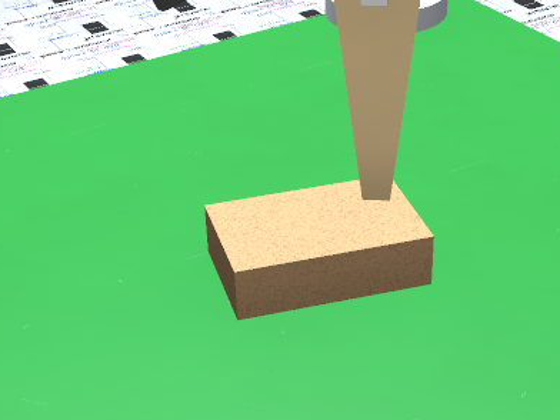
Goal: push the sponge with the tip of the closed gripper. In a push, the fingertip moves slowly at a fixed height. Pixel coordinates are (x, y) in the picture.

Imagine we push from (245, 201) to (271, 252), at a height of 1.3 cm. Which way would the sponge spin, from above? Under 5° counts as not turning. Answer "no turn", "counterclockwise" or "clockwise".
counterclockwise
